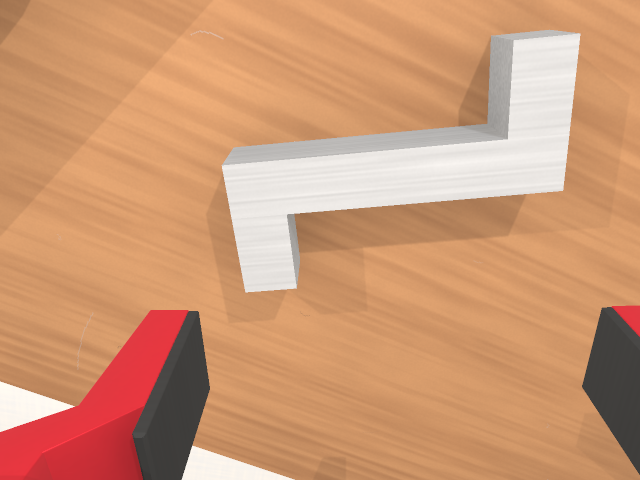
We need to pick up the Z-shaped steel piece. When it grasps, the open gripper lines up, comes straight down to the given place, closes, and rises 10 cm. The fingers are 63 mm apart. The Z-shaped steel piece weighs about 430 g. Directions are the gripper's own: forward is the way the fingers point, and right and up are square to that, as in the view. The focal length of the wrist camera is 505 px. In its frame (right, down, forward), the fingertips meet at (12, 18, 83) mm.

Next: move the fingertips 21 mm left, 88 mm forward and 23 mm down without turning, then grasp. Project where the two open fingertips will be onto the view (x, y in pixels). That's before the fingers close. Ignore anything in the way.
(208, 245) and (392, 243)

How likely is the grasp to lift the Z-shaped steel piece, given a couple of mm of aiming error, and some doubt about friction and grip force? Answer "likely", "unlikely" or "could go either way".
likely

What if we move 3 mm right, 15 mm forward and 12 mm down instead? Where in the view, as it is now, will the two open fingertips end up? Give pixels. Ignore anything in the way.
(244, 352) and (557, 350)

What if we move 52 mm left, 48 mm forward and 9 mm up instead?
(36, 203) and (290, 199)

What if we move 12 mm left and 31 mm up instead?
(91, 174) and (544, 167)

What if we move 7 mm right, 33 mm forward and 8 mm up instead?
(267, 226) and (559, 222)
